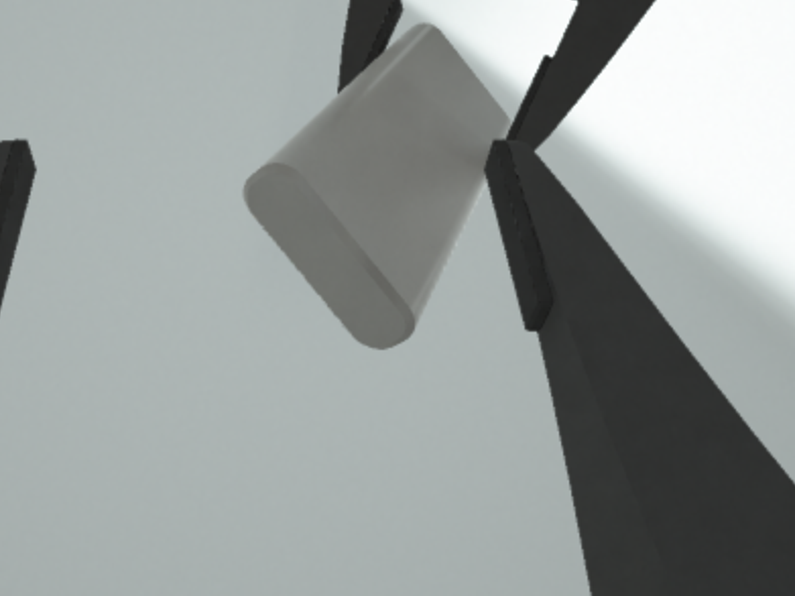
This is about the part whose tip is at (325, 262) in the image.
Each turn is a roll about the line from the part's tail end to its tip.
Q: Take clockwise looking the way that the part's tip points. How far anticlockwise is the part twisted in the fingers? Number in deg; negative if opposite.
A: 32
